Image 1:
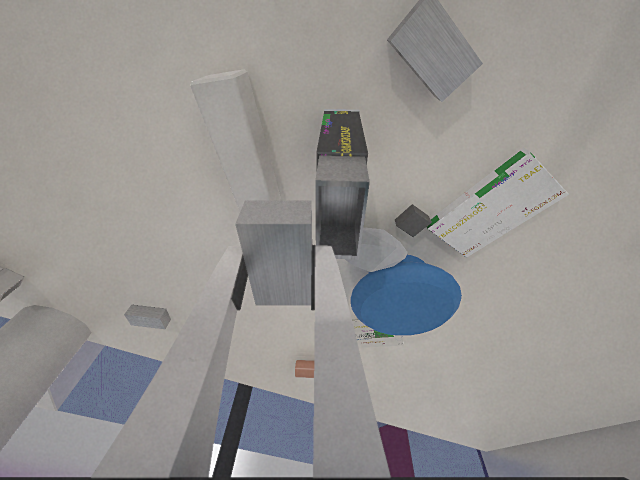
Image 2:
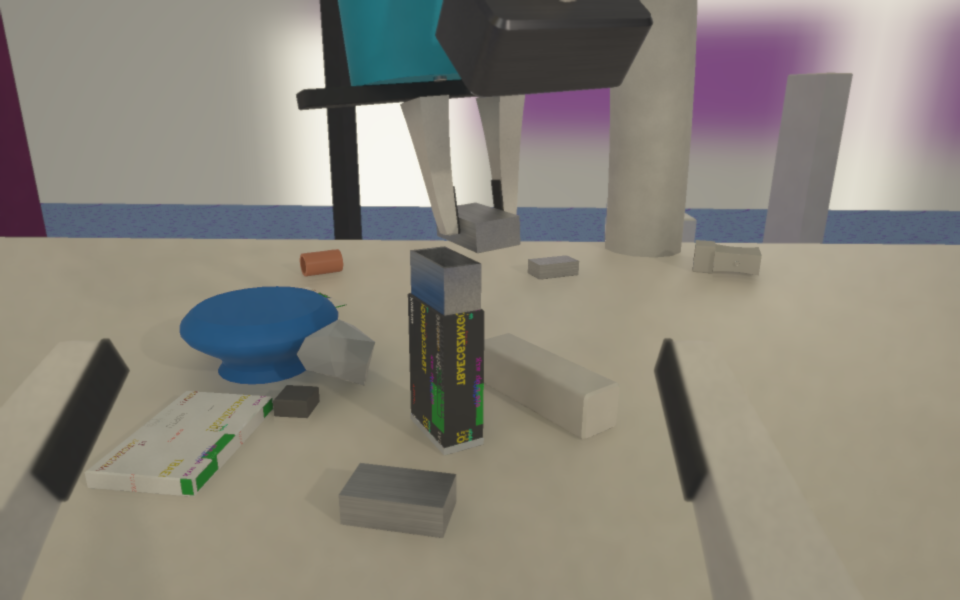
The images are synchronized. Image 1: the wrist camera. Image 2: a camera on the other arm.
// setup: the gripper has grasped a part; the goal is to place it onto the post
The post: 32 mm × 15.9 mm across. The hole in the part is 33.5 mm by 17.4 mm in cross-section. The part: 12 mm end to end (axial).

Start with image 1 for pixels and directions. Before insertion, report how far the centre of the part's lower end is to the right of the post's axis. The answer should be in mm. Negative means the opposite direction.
-17.8
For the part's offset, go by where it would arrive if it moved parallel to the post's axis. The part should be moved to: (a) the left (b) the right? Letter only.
b
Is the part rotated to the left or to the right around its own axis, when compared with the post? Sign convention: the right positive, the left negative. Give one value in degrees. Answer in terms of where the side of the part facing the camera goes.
0
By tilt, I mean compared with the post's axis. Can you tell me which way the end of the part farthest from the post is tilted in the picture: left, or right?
Right
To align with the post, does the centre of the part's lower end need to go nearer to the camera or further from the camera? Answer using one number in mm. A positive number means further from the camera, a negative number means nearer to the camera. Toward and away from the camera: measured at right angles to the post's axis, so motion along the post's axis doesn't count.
-9.6
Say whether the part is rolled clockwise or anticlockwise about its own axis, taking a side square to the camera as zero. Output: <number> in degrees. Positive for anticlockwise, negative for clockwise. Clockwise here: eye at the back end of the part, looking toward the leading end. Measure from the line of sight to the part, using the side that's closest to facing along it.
11
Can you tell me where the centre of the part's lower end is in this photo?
(283, 244)
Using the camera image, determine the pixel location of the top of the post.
(339, 224)
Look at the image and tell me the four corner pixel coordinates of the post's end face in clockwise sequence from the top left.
(315, 180), (369, 181), (358, 259), (315, 257)
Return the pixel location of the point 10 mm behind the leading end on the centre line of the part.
(280, 265)
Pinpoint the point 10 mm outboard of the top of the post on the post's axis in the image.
(339, 244)
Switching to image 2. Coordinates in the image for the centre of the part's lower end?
(477, 240)
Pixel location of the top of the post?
(444, 256)
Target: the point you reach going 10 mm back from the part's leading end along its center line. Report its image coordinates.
(475, 217)
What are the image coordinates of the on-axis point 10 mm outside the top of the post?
(444, 231)
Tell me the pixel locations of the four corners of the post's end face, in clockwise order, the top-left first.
(409, 250), (444, 246), (481, 263), (444, 268)
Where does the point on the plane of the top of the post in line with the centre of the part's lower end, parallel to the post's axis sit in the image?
(477, 247)
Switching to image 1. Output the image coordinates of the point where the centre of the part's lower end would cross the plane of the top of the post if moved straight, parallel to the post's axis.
(284, 238)
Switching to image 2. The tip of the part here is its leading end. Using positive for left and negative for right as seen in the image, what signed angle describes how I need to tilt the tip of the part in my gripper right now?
4°
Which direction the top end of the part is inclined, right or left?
It is inclined to the left.
